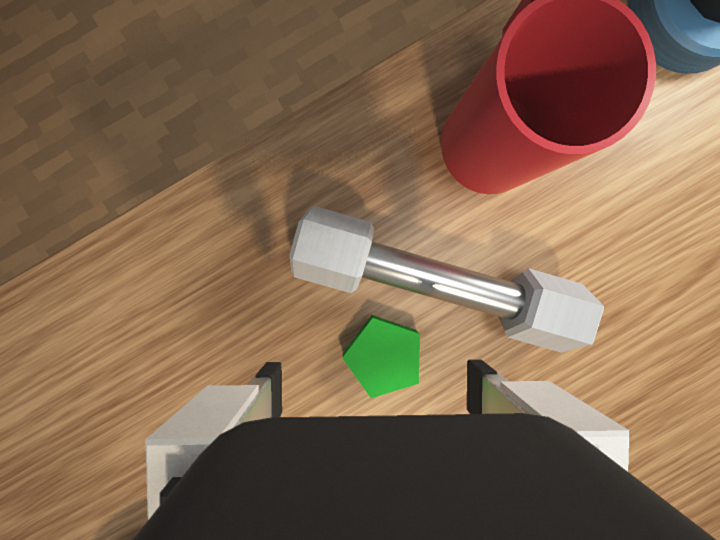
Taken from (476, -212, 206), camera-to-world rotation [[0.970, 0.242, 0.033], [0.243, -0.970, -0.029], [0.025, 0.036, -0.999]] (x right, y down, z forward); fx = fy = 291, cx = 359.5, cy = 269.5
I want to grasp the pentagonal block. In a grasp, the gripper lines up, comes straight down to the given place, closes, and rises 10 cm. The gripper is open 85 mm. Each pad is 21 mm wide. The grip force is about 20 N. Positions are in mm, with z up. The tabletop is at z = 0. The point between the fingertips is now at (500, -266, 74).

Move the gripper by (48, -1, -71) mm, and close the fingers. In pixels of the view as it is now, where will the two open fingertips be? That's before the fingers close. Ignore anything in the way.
(372, 360) and (492, 358)

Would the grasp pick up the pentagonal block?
No

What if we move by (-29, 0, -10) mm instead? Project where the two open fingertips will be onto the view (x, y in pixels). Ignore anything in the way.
(230, 365) and (403, 363)

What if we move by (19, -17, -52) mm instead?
(324, 384) and (455, 382)

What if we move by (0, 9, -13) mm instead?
(292, 359) and (460, 357)

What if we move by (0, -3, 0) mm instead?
(280, 394) and (464, 391)
